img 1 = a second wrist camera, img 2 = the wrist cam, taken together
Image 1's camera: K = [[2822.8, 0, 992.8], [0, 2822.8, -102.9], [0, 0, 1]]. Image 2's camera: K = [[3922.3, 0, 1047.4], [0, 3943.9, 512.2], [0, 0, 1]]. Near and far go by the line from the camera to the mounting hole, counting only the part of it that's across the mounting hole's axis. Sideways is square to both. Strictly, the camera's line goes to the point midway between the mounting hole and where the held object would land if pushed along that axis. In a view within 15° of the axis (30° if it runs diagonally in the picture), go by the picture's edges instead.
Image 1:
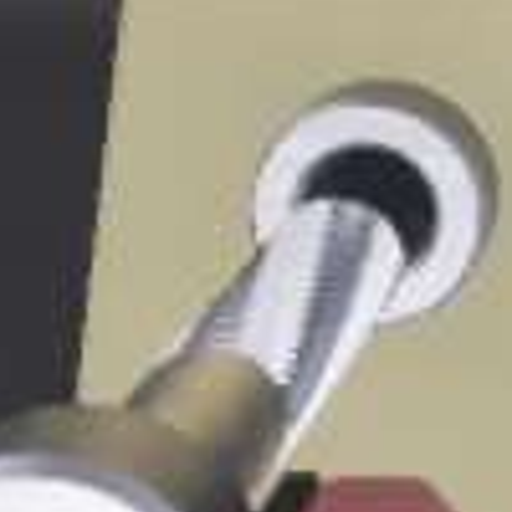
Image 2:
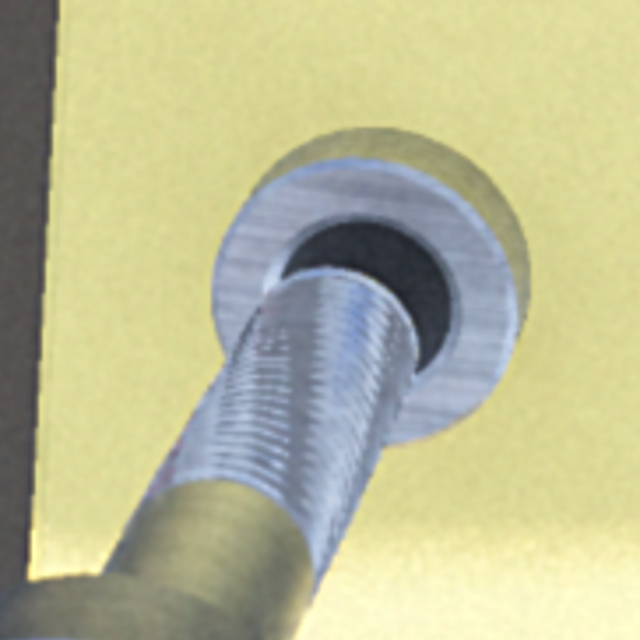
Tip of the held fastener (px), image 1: (338, 259)
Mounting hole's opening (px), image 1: (365, 215)
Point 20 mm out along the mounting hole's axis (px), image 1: (285, 315)
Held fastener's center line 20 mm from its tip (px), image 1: (251, 370)
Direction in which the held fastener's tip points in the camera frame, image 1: [0.00, -0.16, 0.99]
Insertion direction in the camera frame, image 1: [0.00, -0.16, 0.99]
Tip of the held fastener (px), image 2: (334, 347)
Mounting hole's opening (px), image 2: (362, 309)
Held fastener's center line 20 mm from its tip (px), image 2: (252, 504)
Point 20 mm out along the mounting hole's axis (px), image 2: (286, 454)
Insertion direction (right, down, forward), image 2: [0.00, -0.36, 0.93]
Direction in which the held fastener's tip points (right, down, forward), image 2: [0.00, -0.36, 0.93]
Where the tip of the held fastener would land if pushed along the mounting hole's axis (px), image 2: (361, 296)
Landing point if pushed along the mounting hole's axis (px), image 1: (366, 224)
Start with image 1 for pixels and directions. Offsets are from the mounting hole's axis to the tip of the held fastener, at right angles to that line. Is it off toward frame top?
No
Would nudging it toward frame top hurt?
No
